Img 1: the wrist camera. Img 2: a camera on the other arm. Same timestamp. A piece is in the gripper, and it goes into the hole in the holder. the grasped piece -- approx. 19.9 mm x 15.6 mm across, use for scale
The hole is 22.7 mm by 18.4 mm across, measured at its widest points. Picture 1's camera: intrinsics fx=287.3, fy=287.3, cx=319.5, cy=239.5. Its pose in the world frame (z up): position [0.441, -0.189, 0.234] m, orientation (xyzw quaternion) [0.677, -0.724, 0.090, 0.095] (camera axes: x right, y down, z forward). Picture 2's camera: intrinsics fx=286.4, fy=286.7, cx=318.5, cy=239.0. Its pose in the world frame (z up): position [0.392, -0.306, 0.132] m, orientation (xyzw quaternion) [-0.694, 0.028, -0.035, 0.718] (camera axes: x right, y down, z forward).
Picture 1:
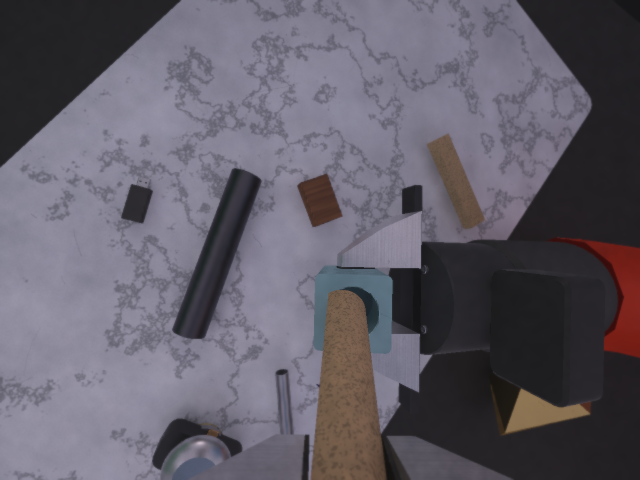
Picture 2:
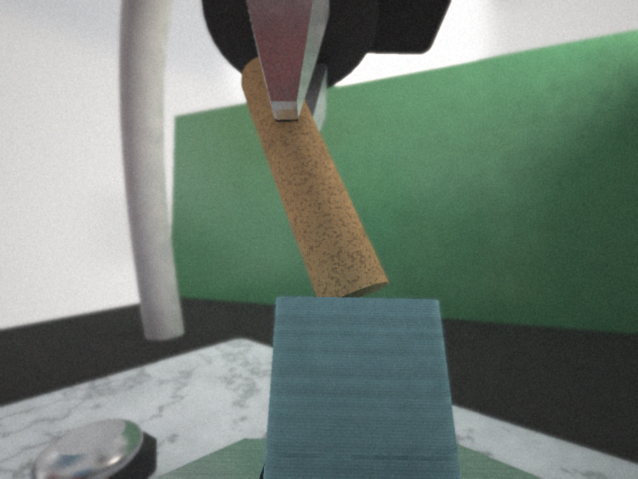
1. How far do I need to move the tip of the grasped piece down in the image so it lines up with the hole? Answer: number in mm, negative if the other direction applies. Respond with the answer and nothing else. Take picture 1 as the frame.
2.1
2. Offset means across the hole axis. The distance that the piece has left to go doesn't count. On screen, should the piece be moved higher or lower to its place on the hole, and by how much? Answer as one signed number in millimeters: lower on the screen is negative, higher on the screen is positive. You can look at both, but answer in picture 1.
-2.1 mm
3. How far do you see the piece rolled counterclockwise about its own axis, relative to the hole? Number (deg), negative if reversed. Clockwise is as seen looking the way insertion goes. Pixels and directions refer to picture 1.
0
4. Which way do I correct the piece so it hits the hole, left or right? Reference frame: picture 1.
right
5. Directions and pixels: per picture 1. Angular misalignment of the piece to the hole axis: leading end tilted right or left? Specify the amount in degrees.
1° right
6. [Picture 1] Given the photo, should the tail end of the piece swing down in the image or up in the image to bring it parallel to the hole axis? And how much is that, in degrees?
21° up
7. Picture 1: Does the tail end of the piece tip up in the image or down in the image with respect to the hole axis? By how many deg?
21° down
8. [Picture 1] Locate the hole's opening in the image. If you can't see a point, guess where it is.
[352, 313]
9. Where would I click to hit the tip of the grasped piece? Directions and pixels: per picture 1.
[341, 310]
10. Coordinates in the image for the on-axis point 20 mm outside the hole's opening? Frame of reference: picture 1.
[355, 326]
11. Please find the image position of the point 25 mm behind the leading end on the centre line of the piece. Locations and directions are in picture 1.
[341, 352]
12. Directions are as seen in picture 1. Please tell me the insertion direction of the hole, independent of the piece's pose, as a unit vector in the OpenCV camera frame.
[0.07, 0.02, 1.00]
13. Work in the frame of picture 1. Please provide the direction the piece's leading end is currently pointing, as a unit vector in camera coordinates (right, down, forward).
[0.08, -0.34, 0.94]
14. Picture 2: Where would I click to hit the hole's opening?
[349, 308]
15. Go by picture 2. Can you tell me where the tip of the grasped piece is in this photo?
[354, 296]
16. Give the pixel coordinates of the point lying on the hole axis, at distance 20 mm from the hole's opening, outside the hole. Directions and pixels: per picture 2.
[348, 236]
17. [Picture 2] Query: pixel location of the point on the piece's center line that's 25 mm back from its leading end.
[323, 219]
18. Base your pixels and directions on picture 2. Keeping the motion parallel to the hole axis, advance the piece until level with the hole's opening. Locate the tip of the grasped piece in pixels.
[355, 311]
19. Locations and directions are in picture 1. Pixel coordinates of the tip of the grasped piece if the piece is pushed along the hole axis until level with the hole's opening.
[341, 308]
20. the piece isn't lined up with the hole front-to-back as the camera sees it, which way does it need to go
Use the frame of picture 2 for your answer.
forward, toward the camera
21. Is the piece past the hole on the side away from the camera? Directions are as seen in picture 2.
Yes
